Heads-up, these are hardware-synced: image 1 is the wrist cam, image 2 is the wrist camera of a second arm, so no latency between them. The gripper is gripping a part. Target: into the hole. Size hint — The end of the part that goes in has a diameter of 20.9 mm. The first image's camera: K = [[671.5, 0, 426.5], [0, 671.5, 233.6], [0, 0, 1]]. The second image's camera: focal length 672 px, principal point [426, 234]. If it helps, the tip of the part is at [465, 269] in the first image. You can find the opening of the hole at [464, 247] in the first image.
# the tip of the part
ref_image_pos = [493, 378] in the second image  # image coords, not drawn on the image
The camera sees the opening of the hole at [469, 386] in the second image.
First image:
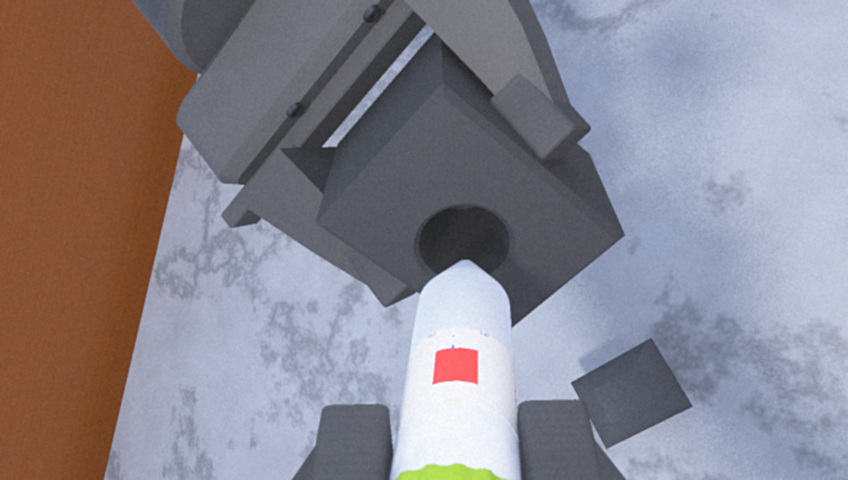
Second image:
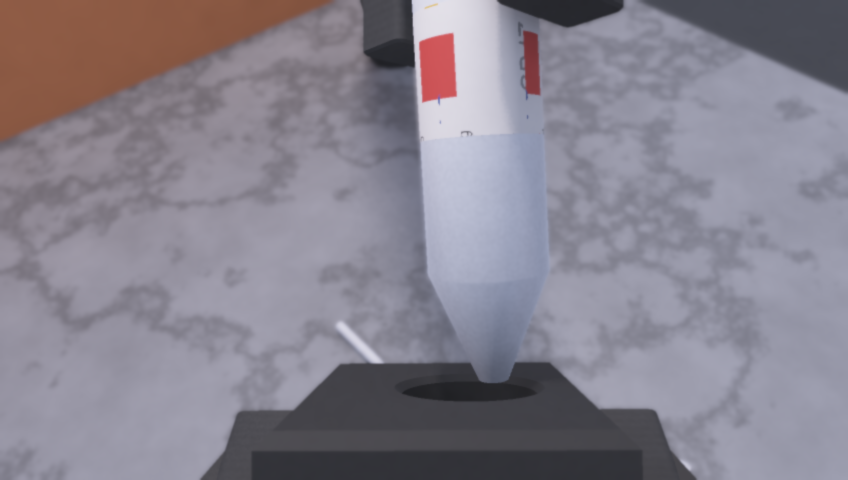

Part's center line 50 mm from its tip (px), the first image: [459, 401]
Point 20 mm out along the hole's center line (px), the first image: [467, 297]
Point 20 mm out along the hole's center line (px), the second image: [467, 267]
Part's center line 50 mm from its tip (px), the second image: [479, 88]
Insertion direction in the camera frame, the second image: [0.01, 1.00, -0.04]
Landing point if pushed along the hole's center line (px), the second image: [493, 381]
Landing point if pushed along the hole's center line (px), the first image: [465, 267]
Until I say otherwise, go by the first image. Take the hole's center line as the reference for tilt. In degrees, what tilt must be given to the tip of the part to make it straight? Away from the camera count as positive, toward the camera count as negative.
-6.9°
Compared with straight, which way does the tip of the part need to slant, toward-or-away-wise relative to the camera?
Toward the camera
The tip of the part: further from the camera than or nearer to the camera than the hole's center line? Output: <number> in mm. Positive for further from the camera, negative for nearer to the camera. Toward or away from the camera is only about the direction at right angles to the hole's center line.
6
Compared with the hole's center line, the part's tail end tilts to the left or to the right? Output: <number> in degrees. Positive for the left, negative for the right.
3.2
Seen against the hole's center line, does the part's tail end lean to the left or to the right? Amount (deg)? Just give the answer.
Left, 3.2°
